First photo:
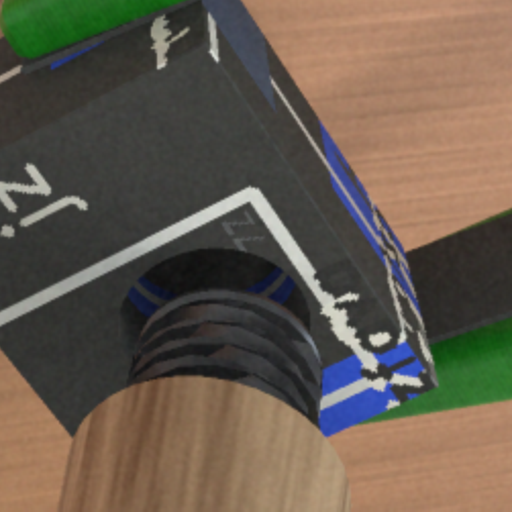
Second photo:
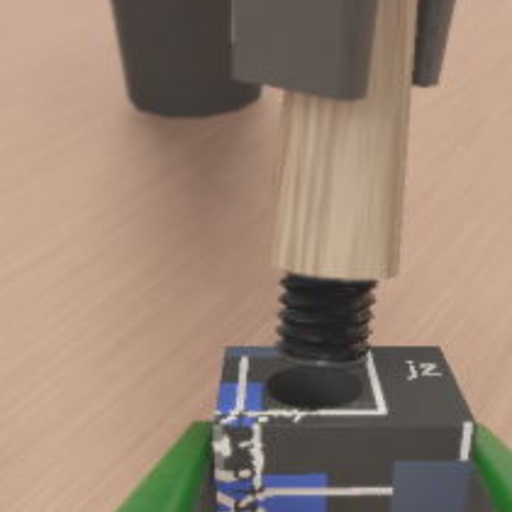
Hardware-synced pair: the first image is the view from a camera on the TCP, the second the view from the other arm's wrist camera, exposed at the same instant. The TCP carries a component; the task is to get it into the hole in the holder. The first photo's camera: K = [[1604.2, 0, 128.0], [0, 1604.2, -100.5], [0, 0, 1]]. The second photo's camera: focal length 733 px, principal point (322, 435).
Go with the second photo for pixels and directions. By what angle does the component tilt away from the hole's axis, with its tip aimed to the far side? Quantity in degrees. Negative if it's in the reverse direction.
-9

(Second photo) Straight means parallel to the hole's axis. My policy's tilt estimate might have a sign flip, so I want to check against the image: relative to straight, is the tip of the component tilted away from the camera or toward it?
The tip is tilted toward the camera.

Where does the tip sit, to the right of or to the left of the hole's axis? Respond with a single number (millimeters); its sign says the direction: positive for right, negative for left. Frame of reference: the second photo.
+1.0

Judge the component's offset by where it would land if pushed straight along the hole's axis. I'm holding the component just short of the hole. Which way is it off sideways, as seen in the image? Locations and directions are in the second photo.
Right.

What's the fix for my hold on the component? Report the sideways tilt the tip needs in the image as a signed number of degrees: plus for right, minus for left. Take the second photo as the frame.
4°

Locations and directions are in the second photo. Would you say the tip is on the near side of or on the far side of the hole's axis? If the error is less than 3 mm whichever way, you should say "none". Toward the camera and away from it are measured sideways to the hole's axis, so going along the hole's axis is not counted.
none

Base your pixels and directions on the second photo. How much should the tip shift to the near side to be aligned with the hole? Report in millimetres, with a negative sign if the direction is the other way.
-1.6
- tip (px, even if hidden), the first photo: (229, 359)
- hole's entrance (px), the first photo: (214, 327)
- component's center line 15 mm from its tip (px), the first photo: (206, 494)
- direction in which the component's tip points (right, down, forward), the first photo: [0.17, -0.41, 0.90]
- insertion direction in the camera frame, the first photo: [0.00, -0.41, 0.91]
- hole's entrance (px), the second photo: (314, 386)
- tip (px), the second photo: (321, 356)
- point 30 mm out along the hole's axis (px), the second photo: (317, 204)
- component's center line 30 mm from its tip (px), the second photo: (340, 161)
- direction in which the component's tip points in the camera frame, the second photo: [-0.10, 0.93, 0.36]
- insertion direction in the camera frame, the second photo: [-0.02, 0.87, 0.50]
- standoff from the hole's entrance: 6.1 mm
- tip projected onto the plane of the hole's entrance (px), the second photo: (320, 390)
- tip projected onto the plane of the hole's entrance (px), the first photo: (225, 312)

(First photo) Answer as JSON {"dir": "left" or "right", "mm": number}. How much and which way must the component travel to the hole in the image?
{"dir": "left", "mm": 1.1}

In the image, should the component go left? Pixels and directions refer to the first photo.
Yes
